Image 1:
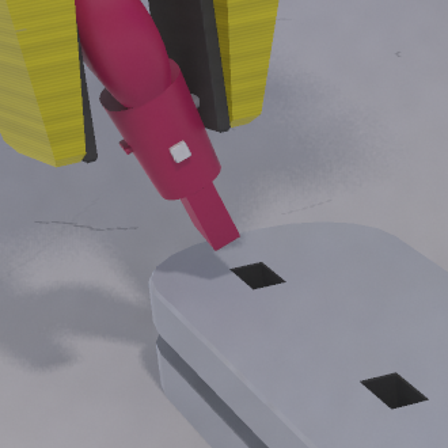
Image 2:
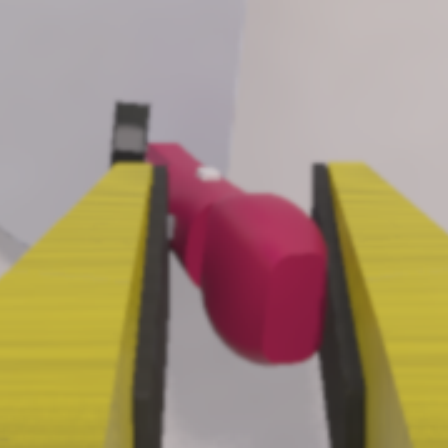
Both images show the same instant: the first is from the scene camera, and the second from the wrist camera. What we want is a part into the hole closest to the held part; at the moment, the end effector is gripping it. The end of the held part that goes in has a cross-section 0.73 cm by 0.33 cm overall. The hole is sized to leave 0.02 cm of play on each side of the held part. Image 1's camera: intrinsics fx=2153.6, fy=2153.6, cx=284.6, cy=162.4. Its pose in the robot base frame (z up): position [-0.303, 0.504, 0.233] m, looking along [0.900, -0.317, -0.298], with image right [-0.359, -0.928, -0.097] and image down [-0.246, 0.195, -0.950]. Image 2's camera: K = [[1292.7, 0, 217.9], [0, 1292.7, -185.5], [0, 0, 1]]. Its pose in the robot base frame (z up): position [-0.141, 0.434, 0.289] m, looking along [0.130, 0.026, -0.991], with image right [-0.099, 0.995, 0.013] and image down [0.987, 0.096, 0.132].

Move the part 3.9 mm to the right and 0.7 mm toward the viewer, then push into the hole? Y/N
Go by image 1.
No. Swing the part's rear end 18.6 degrees to the right and 11.7 degrees away from the viewer, pivoting on its tip. Turn it 2.5 degrees anticlockwise, as seen from its rear end. Then make that move, and guide it straight in.
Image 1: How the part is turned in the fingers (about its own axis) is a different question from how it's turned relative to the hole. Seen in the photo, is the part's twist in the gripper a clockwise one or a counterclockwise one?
It's a clockwise twist.
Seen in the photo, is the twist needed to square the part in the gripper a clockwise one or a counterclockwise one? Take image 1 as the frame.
It's a counterclockwise twist.
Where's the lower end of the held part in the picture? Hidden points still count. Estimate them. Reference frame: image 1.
(218, 232)
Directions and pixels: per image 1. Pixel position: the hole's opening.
(257, 275)
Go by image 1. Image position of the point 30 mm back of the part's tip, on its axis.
(102, 14)
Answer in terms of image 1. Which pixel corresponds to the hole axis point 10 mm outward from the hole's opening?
(248, 192)
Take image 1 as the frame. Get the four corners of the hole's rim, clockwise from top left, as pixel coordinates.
(231, 269), (260, 262), (284, 282), (254, 288)
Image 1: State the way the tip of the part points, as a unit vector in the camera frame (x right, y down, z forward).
[0.40, 0.79, 0.47]
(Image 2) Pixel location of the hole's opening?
(130, 136)
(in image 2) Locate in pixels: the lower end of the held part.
(157, 173)
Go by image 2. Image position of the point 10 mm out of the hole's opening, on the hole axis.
(124, 172)
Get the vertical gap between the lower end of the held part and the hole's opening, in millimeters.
5.4 mm
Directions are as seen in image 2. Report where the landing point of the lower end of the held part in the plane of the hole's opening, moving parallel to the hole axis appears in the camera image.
(159, 154)
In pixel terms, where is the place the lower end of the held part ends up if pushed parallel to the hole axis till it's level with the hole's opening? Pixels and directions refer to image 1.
(223, 277)
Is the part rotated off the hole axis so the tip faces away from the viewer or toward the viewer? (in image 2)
Away
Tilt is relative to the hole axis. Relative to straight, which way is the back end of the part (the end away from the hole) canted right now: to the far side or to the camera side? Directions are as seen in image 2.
Camera side
